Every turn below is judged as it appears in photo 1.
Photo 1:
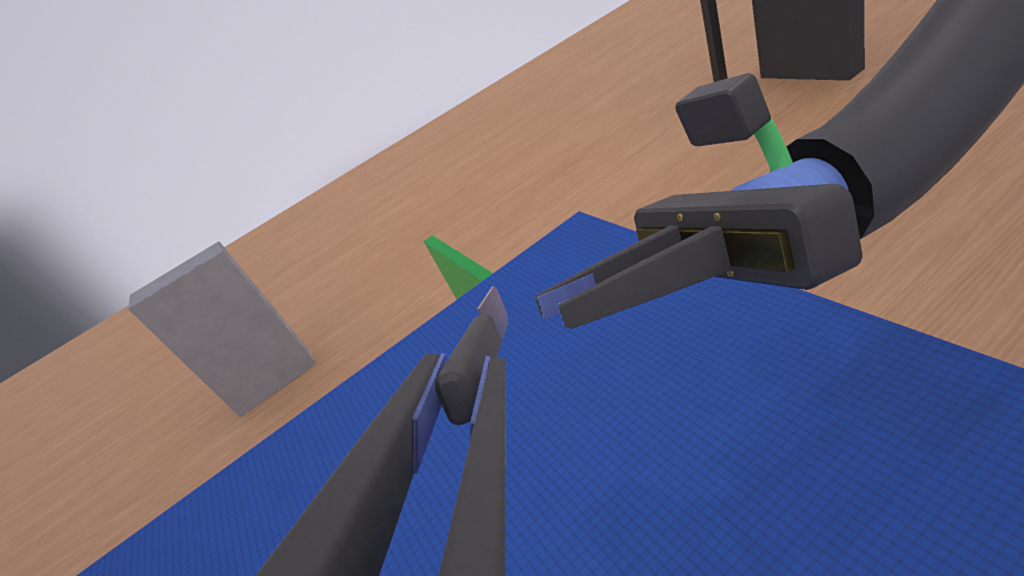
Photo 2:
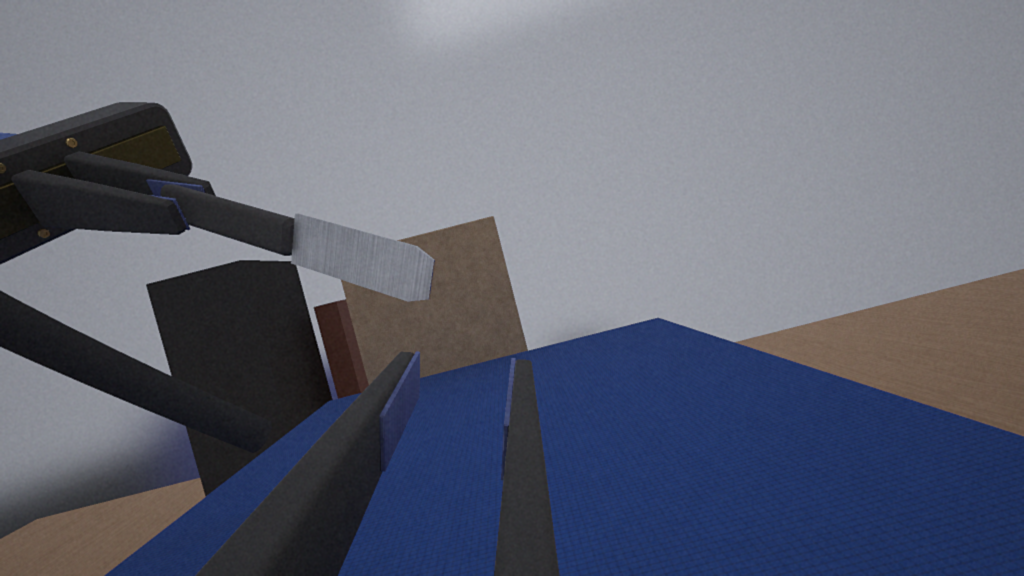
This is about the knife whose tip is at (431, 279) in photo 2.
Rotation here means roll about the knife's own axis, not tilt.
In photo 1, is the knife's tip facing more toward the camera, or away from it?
Away
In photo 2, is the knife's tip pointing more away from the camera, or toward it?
Toward
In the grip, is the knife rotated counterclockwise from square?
Yes
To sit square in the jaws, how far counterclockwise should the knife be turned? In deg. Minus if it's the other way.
-25
